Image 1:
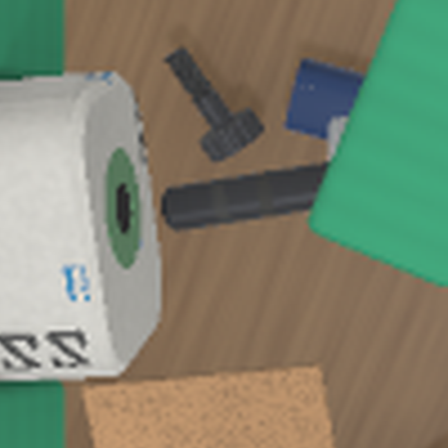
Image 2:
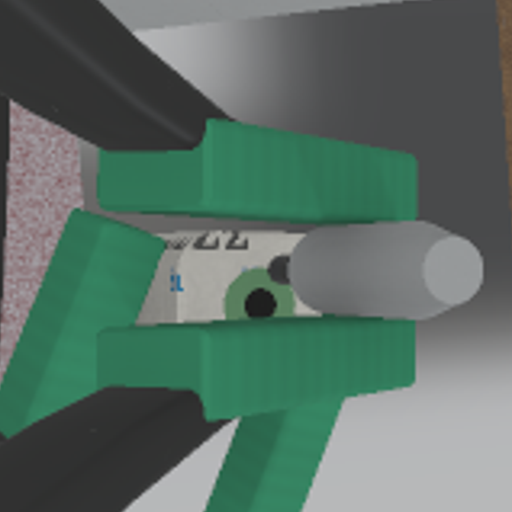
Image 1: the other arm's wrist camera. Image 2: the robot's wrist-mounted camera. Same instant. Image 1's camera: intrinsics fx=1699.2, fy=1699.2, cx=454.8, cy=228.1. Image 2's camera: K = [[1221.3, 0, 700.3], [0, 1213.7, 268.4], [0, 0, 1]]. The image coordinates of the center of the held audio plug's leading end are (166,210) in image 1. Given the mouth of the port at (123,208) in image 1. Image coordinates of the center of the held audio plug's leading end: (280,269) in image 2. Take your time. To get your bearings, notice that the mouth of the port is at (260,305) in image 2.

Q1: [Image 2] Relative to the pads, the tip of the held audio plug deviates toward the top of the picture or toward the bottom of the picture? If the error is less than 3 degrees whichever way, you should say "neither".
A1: neither
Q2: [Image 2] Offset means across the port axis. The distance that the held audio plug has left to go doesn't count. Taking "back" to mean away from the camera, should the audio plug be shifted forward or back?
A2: forward
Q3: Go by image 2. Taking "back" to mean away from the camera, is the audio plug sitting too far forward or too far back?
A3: too far back
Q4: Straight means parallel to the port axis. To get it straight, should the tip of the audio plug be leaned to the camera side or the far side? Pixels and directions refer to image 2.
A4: Lean it 6° to the camera side.
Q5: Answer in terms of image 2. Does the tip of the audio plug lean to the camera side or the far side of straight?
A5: It leans to the far side, by 6°.
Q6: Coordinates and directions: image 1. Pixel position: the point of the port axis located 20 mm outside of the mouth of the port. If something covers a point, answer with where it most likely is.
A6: (390,193)
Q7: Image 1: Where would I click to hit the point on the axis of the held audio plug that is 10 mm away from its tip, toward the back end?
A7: (292,190)
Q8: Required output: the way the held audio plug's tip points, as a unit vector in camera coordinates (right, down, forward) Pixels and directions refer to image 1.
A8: [-0.98, 0.15, 0.12]
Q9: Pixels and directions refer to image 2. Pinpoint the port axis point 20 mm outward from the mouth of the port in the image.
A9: (350,309)
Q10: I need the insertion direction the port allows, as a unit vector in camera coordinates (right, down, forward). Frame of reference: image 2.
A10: [-0.73, 0.00, 0.68]
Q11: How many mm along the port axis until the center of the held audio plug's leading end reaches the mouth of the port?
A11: 2.0 mm
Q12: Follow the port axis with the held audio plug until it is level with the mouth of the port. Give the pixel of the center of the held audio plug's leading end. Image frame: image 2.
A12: (272,269)
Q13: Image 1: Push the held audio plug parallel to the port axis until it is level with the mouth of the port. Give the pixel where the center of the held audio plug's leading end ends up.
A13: (140,211)
